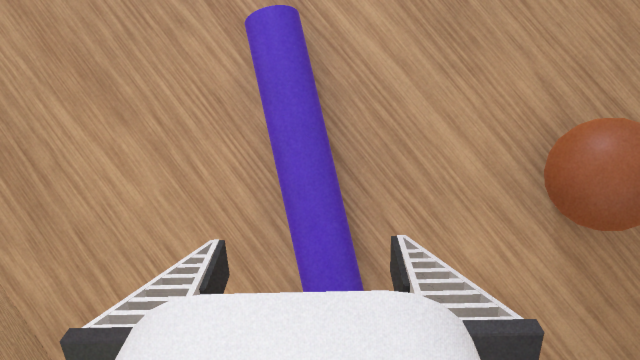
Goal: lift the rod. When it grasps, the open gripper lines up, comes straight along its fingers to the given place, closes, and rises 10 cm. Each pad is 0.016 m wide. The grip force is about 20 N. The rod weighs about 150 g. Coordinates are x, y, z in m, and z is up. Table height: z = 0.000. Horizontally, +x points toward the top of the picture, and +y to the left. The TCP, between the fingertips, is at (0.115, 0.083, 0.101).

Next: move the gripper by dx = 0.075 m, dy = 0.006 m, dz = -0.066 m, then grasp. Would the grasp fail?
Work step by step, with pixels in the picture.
Open fingertips: (248, 110) and (362, 106)
Their height above the table: 0.036 m
Way in: clear.
The fingers overlap it by 0.002 m from their tips.
They meet a corner or a slope.
That's too steep for friction to hold.
Answer: Yes

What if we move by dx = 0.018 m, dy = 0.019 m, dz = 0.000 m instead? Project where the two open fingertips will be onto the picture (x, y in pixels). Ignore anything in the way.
(178, 210) and (338, 206)

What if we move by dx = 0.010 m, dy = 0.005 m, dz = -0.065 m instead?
(246, 231) and (364, 228)

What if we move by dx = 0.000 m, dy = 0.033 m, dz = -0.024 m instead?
(164, 253) and (306, 249)
